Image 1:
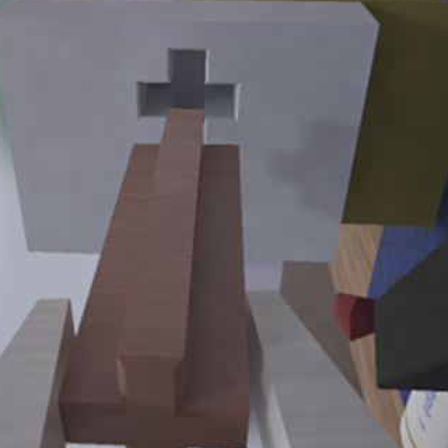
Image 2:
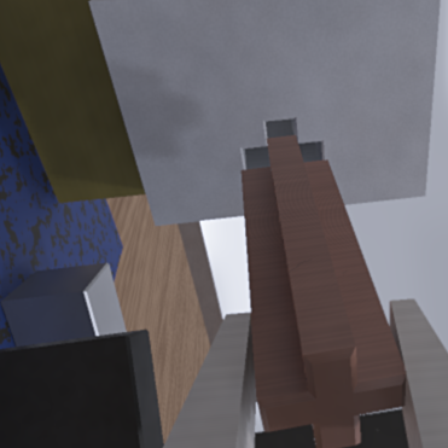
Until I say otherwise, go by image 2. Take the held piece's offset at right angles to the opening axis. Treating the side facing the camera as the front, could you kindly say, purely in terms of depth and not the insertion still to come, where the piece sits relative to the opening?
In front of it
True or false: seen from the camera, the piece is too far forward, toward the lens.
True
